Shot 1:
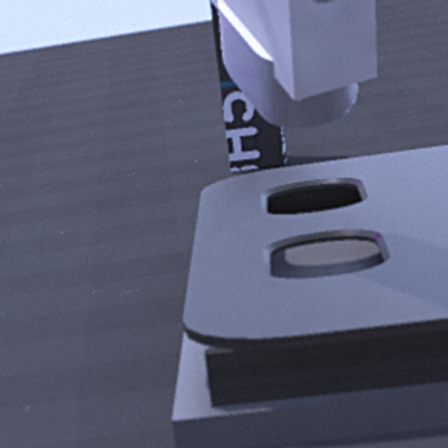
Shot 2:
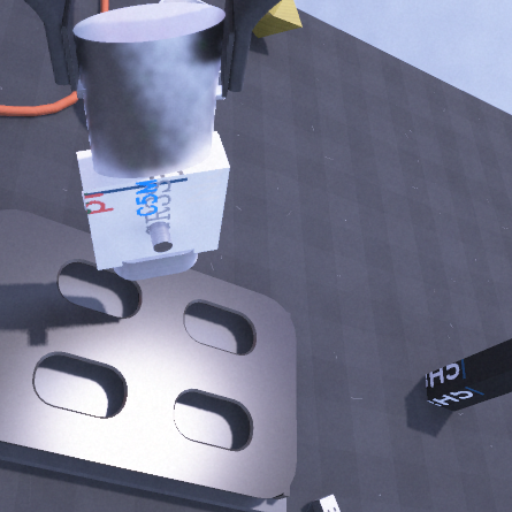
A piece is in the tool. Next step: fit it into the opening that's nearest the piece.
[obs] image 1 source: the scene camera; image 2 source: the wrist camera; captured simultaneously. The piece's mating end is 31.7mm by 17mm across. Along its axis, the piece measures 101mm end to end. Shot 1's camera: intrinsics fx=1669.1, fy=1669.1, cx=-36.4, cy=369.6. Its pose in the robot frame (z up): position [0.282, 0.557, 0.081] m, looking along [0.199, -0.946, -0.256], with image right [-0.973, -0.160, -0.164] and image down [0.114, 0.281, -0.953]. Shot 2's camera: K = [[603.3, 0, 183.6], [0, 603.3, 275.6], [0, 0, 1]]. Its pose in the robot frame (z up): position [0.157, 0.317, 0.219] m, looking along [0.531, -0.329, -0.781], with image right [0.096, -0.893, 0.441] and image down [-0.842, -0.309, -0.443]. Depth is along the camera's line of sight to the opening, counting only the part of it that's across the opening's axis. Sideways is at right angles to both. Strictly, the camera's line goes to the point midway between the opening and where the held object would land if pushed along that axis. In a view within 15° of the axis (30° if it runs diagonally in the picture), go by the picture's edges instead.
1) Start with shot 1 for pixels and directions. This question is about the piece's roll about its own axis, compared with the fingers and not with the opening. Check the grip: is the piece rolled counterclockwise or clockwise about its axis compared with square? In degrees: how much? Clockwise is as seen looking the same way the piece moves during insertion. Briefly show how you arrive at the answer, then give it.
Across its lower end, its midline runs from (245, 96) to (332, 71)
Square in the fingers, that would run from (242, 90) to (335, 76)
So it's rolled about 14° counterclockwise
Final answer: Counterclockwise, 14 degrees
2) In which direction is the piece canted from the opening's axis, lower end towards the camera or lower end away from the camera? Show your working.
If it were straight, the piece would be seen about 83° from end-on
It's seen about 59° from end-on
Its tail end leans 83 - 59 = 24° towards the camera, so its lower end points away from the camera
Final answer: Away
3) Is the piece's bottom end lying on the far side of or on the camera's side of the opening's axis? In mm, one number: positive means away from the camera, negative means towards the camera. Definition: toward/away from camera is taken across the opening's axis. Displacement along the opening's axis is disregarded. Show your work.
Shot 1: lower end at (289, 83), opening at (324, 252)
Shot 2: lower end at (154, 257), opening at (100, 288)
Let g be the gap along the axis, d the offset away from shot 1's camera, and s the offset to the right in shot 1
s ≈ -2.8 mm
In shot 1 it looks 30.2 mm out along the axis: 0.98 g + 0.22 d = 30.2
In shot 2 it looks 8.6 mm across the axis (right is positive): 0.93 d + 0.38 s = 8.6
Solving: g = 28.5 mm, d = 10.4 mm
Final answer: 10.4
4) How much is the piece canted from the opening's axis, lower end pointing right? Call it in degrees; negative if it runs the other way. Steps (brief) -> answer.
Lower end at (289, 83)
10 mm back along its center line: (285, 33)
If it were straight, that would be at (282, 26)
The difference has a component of 2.7 px right
At about 5.92 px/mm, that's 2.7 / 5.92 = 0.5 mm
Its tail end leans asin(0.5 / 10) = 3° that way, so its lower end points left
Final answer: -3
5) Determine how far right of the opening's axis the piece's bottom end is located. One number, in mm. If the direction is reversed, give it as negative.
-2.8
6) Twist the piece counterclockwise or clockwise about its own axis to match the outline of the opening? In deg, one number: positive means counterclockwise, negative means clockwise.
-19
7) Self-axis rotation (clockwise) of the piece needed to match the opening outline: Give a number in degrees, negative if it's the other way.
19
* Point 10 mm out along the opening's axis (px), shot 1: (318, 196)
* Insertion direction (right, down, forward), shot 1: [0.16, 0.95, 0.26]
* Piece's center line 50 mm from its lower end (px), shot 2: (153, 169)
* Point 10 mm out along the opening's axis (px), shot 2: (109, 277)
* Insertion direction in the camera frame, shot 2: [-0.44, 0.44, 0.78]
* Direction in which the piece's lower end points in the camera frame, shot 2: [-0.03, 0.50, 0.87]
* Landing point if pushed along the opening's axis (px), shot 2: (126, 290)
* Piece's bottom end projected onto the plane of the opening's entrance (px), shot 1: (307, 242)
